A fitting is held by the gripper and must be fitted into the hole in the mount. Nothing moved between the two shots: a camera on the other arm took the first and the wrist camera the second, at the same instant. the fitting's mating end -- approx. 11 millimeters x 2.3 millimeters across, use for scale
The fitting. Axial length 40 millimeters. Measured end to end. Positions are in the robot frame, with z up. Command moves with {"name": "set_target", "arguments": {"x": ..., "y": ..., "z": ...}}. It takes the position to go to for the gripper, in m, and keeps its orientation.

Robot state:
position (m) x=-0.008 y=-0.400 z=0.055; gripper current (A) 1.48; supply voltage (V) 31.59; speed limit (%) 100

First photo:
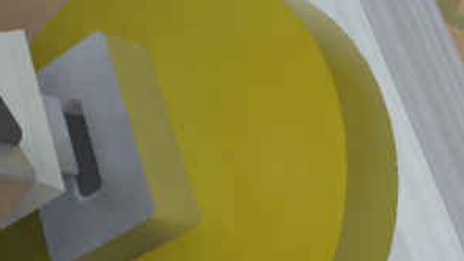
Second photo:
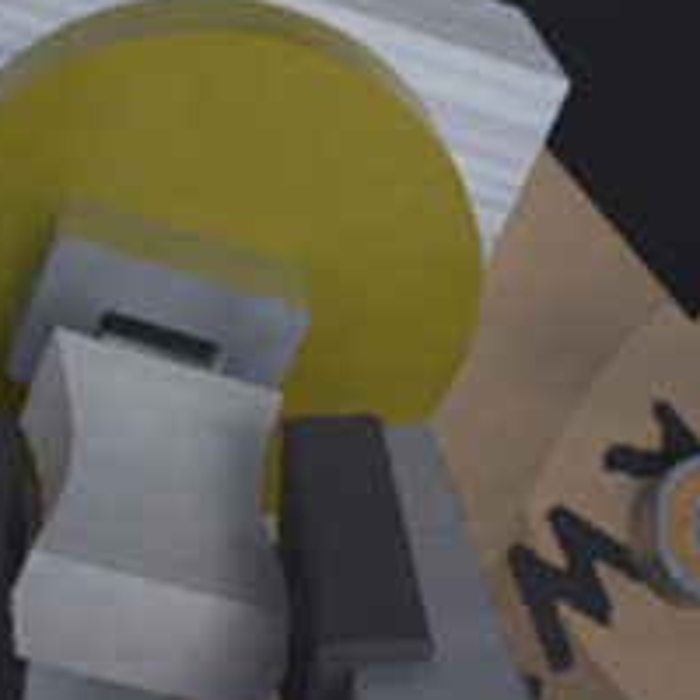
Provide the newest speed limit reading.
100%
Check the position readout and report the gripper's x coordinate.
-0.008
